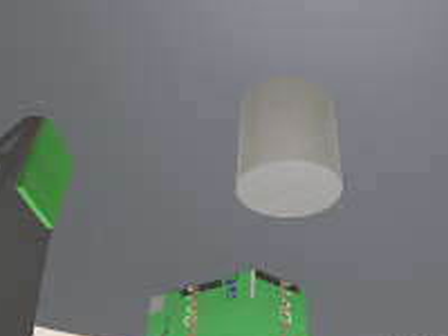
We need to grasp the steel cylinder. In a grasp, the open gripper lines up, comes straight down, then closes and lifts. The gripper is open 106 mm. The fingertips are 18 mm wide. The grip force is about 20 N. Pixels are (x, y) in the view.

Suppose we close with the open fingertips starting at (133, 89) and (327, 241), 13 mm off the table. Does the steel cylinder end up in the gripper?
No.
